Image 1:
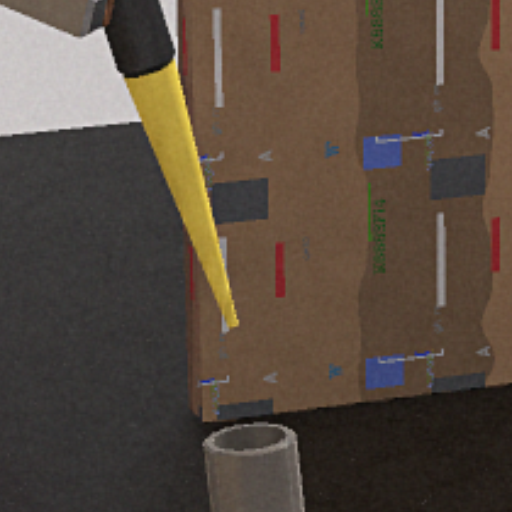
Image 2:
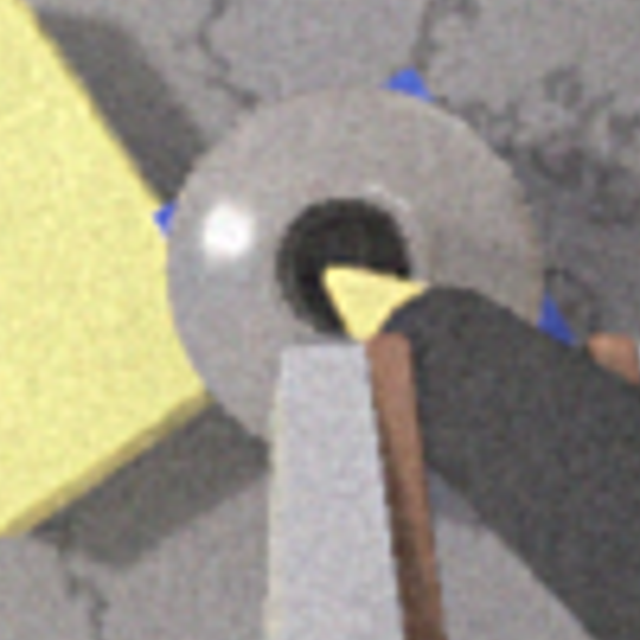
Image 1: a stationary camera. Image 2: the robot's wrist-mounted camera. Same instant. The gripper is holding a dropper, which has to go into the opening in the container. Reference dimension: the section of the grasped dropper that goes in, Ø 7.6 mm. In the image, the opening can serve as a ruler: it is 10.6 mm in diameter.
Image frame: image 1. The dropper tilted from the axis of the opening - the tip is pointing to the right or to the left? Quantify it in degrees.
11° right

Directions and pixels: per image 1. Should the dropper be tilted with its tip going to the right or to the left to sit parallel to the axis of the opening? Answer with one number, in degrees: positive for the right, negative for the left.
-11

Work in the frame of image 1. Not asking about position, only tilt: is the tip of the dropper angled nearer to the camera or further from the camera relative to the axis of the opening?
further

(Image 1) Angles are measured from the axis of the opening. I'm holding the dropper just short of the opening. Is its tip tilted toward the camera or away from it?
Away from the camera.

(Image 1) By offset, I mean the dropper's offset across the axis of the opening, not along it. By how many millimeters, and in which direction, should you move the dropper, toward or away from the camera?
0.8 mm toward the camera

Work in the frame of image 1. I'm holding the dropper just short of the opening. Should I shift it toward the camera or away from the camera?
I should shift it toward the camera.
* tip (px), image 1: (232, 325)
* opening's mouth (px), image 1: (249, 437)
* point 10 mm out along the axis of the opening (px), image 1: (241, 371)
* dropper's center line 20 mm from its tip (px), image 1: (191, 197)
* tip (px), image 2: (337, 278)
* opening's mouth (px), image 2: (344, 267)
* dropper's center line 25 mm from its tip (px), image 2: (398, 327)
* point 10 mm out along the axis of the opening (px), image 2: (342, 265)
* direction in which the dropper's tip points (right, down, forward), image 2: [0.00, 0.09, 1.00]
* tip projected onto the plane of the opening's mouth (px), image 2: (340, 279)
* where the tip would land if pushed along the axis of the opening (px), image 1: (245, 436)

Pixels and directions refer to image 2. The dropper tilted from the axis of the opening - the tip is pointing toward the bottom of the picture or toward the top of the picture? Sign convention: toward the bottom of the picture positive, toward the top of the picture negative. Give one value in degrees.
-7

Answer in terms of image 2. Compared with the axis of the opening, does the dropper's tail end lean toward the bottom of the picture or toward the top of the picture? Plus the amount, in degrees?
7° down
